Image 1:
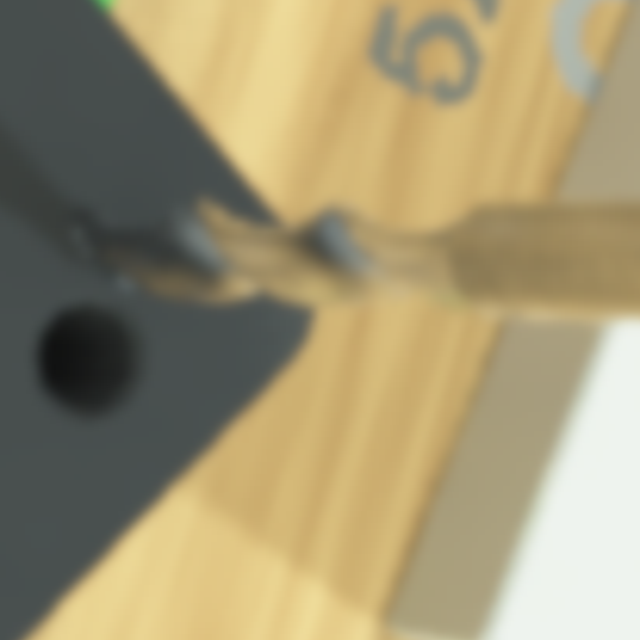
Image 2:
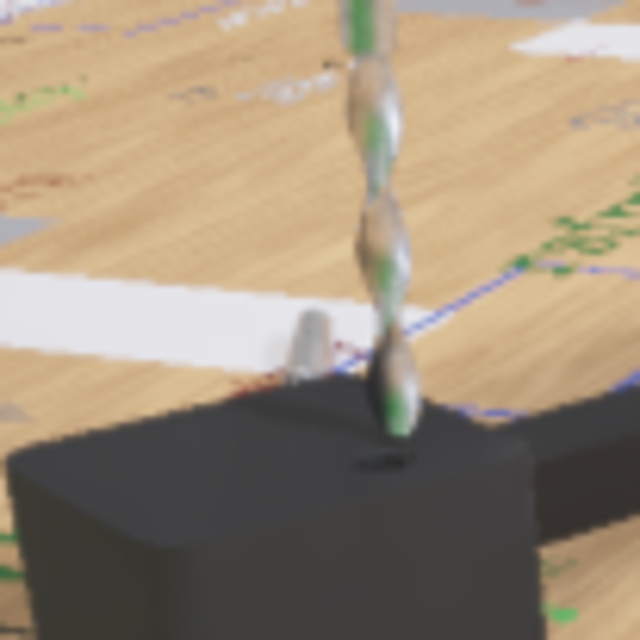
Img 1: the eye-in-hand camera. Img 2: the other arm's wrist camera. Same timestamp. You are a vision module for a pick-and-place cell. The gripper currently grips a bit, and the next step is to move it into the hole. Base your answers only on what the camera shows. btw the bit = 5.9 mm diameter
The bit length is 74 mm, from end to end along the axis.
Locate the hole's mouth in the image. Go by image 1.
[89, 356]
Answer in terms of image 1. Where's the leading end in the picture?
[103, 247]
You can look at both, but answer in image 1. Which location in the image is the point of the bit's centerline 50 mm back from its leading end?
[599, 260]
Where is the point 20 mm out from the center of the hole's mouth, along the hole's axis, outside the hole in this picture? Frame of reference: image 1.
[244, 369]
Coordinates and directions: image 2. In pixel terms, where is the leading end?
[395, 428]
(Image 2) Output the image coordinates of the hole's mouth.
[381, 459]
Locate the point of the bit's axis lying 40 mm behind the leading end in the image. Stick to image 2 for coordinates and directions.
[370, 60]
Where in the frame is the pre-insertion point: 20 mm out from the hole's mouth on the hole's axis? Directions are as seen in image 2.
[359, 278]
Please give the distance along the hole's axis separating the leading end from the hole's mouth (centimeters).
0.1 cm
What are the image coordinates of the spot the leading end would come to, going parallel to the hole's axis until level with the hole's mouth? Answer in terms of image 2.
[396, 440]
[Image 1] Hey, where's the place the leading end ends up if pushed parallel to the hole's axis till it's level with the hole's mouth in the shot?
[93, 246]
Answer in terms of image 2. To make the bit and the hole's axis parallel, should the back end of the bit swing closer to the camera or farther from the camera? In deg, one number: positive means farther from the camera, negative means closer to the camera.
0.9
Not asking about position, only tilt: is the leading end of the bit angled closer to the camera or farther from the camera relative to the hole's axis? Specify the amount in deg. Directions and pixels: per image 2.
Farther, 0.9 degrees
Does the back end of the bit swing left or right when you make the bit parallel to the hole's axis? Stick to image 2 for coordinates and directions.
Left
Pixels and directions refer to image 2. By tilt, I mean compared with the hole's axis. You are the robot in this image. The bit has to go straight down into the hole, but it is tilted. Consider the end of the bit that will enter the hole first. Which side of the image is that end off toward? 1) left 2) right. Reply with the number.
1
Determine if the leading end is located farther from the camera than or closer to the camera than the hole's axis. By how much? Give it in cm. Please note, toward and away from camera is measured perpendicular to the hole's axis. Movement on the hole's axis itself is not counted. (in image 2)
Farther, 0.6 cm
